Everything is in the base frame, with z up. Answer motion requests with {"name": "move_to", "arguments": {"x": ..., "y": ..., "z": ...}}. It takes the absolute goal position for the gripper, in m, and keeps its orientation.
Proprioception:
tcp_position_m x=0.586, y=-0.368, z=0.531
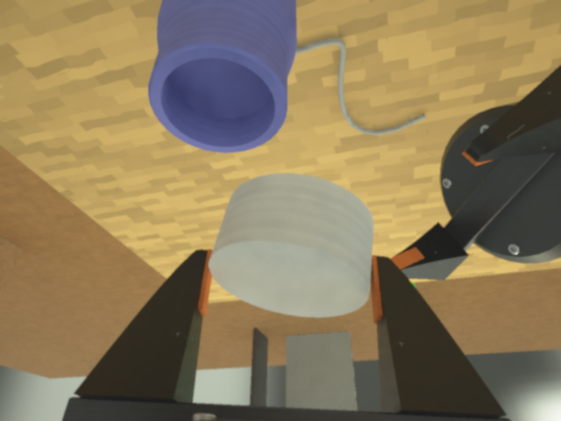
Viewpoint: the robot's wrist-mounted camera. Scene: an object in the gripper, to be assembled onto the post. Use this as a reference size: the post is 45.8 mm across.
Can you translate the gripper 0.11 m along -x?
{"name": "move_to", "arguments": {"x": 0.476, "y": -0.368, "z": 0.531}}
